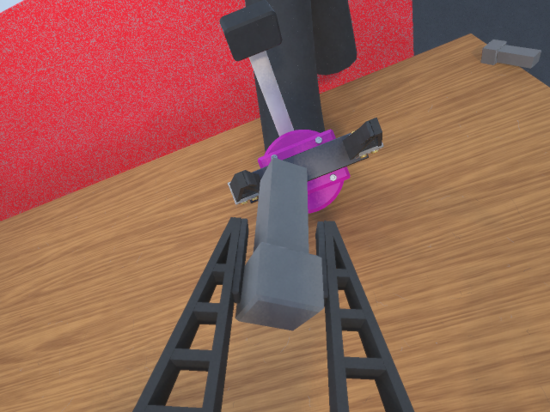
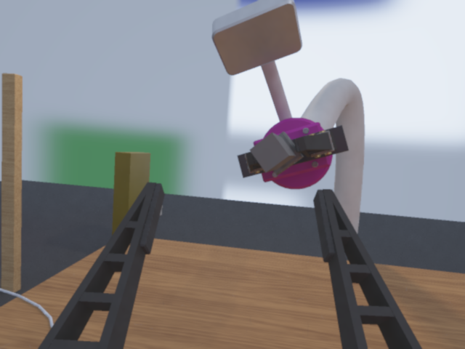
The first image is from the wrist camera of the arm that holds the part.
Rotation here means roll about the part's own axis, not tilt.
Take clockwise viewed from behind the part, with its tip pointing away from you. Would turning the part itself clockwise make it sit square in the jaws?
no
